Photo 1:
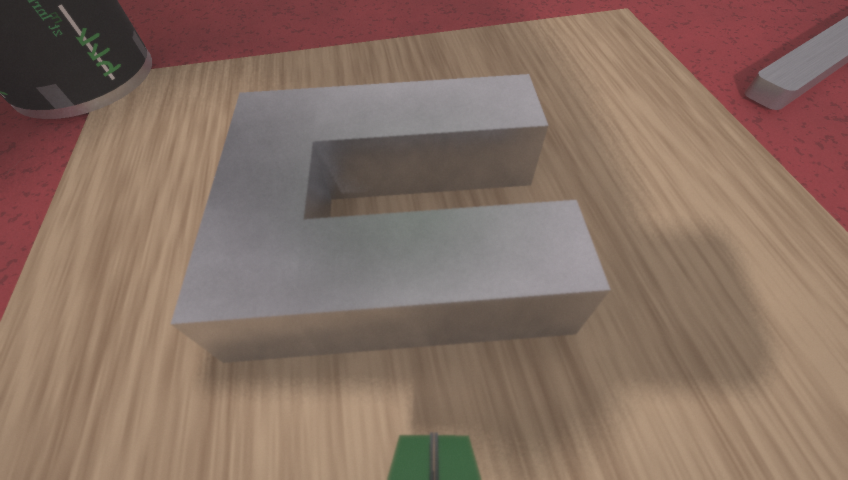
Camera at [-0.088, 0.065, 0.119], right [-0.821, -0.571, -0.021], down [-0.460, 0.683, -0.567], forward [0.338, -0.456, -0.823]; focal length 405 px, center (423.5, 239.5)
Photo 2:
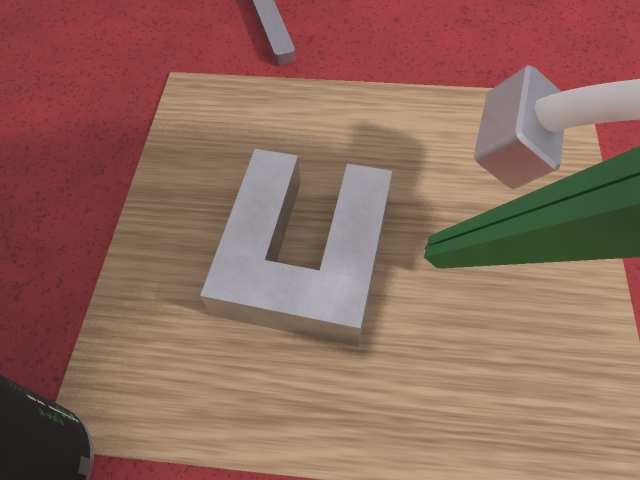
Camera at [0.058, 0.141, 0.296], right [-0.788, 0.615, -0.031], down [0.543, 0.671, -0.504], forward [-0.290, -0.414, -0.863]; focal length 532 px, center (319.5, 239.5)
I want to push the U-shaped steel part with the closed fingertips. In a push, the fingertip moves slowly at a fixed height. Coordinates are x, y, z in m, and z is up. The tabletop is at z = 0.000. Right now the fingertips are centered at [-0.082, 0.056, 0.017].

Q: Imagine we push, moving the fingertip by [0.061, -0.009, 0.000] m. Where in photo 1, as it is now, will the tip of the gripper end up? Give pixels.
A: [273, 289]

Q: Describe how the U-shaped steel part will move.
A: It slides, and turns clockwise by about 15° (seen from above).
